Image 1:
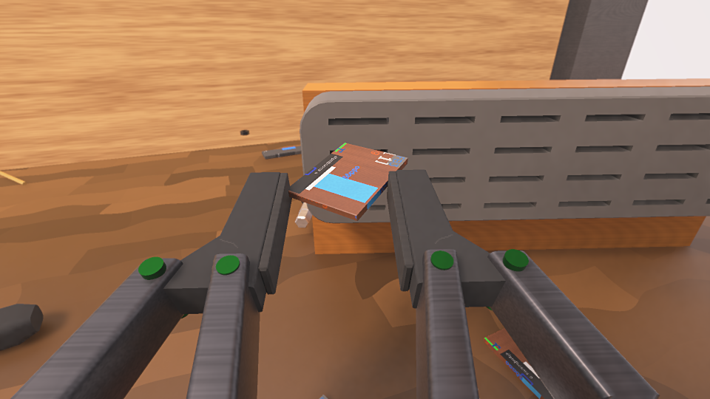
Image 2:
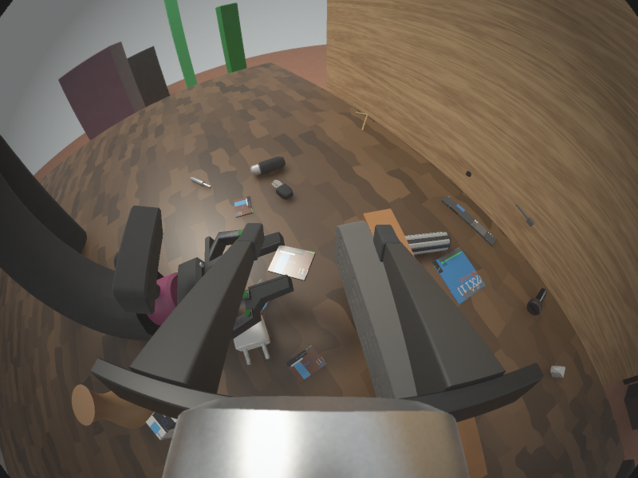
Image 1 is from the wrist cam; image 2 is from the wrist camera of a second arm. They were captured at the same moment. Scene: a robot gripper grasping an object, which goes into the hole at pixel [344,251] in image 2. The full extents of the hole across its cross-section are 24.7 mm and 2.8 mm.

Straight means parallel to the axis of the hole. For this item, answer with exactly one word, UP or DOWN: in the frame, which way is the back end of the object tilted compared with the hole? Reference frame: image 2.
UP
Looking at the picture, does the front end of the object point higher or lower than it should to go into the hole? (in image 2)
lower
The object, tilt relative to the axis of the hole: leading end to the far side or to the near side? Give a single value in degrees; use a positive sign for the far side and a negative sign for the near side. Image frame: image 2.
-26
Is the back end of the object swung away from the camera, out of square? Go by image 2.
Yes
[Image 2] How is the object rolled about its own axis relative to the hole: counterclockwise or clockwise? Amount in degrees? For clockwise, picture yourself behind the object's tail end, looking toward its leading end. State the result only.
0 deg
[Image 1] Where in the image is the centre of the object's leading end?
(374, 152)
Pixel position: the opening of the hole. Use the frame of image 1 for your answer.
(358, 121)
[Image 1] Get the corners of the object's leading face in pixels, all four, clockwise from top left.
(344, 142), (408, 157), (407, 163), (345, 147)
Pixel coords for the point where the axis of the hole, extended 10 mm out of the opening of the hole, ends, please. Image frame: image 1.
(359, 127)
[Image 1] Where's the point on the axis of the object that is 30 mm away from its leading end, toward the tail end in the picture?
(323, 201)
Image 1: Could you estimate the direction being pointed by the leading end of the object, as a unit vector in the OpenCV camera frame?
[0.52, -0.54, 0.66]
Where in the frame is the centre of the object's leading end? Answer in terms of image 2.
(310, 266)
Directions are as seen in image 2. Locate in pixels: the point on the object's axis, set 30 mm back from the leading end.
(275, 258)
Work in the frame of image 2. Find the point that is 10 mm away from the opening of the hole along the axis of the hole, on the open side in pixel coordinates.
(331, 253)
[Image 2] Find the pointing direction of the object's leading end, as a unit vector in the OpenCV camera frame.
[0.93, 0.18, -0.34]
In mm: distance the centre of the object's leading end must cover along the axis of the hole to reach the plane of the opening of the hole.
28 mm
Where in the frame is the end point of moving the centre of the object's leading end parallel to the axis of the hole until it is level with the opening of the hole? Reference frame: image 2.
(346, 258)
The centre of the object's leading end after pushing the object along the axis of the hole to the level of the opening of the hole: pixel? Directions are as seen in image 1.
(369, 130)
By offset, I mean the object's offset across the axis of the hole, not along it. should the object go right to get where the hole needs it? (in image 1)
no
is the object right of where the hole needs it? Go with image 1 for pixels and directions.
yes
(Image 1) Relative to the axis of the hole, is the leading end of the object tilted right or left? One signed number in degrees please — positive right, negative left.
32
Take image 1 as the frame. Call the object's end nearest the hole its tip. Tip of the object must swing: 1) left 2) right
1
